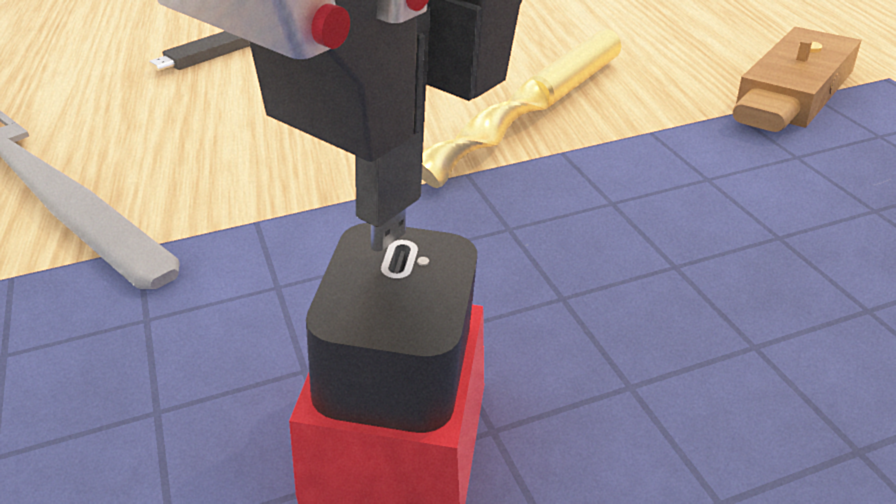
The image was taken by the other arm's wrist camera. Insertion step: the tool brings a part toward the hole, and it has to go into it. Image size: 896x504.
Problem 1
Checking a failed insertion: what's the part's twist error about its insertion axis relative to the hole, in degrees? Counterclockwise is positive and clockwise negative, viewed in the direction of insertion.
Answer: -27°

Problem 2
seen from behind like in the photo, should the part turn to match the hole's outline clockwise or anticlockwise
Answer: anticlockwise

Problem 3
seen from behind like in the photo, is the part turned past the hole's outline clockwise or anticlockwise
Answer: clockwise

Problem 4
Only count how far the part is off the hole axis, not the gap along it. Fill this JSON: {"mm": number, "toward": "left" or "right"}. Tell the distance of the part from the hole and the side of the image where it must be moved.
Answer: {"mm": 2.1, "toward": "right"}

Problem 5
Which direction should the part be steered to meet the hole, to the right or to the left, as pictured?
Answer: It should be steered to the right.

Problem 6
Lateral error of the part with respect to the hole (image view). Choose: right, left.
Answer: Left
